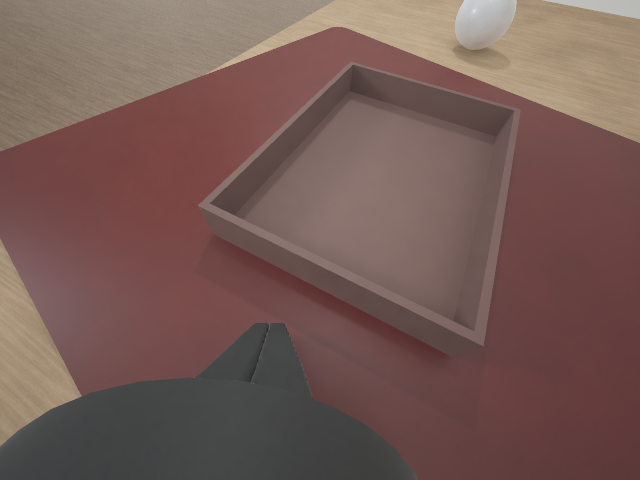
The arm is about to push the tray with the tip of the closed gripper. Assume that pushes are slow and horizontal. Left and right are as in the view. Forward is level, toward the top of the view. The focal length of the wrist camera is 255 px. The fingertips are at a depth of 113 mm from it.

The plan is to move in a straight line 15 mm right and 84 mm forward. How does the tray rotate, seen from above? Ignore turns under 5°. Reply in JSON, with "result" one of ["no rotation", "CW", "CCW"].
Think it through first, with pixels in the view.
The push goes from (269, 331) to (308, 192).
In the view, it goes mostly up.
The center of mass is at (383, 170).
The push's line passes left of the center of mass.
Pushing up, left of the center of mass, turns it clockwise.
Answer: {"result": "CW"}
